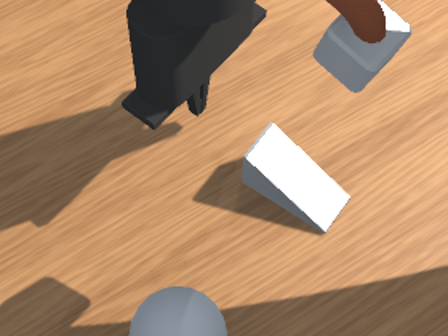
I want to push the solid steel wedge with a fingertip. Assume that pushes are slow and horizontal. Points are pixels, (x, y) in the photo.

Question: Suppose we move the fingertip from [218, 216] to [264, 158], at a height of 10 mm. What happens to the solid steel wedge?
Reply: It slides, and turns clockwise by about 35° (seen from above).
